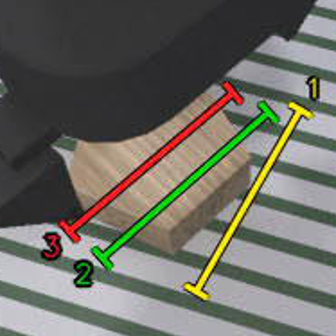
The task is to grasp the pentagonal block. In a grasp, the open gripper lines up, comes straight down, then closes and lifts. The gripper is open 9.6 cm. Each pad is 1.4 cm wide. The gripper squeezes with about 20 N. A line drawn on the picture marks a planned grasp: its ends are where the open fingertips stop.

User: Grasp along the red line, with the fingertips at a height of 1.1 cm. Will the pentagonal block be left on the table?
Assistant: No
